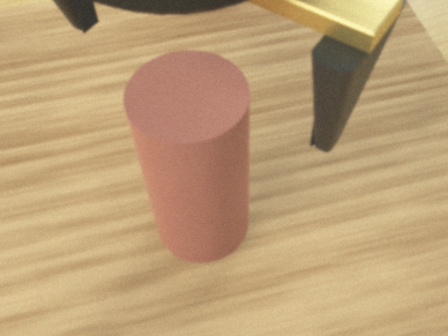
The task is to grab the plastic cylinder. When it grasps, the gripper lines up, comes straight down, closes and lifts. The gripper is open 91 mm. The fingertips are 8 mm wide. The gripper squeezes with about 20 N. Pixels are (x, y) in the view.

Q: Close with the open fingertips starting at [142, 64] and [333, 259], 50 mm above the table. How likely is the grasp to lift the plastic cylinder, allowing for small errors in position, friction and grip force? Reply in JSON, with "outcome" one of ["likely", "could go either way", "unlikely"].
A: {"outcome": "could go either way"}
